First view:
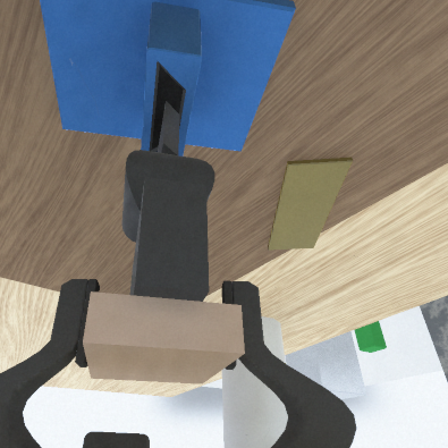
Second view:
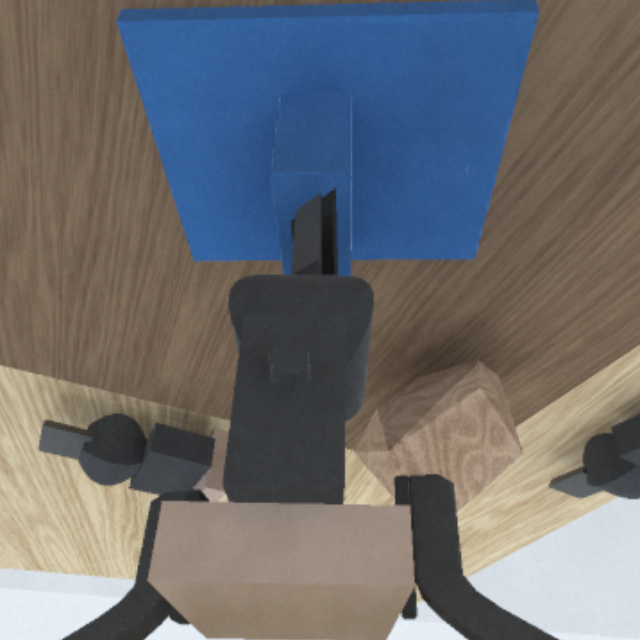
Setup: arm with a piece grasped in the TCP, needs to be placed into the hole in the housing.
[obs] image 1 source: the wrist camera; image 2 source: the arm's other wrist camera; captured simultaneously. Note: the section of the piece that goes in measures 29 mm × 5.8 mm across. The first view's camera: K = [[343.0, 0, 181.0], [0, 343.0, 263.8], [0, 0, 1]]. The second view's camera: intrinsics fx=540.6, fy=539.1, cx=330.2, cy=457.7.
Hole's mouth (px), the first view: (166, 115)
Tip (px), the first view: (167, 133)
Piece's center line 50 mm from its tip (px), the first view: (162, 243)
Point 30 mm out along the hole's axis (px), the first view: (164, 175)
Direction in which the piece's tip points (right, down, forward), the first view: [0.02, -0.88, 0.48]
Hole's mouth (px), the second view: (316, 258)
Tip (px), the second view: (309, 244)
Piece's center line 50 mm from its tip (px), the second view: (300, 417)
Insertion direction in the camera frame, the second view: [0.02, -0.89, 0.46]
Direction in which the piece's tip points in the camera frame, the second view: [0.02, -0.87, 0.48]
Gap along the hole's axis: 2 mm
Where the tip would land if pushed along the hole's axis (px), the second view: (310, 238)
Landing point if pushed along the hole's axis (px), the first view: (167, 130)

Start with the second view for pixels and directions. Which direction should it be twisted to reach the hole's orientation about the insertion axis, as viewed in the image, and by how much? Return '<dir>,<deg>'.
counterclockwise,2

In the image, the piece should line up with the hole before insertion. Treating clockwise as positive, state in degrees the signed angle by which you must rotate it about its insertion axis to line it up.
-2°

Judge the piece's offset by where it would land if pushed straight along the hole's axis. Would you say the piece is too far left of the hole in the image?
Yes

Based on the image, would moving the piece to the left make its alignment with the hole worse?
Yes

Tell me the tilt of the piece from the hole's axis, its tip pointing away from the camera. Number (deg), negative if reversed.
+1

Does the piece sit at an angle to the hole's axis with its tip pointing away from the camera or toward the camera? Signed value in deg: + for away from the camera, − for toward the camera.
+1

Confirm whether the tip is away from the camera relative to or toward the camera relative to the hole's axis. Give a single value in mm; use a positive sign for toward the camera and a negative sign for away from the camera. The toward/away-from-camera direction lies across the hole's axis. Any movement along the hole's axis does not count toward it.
+6
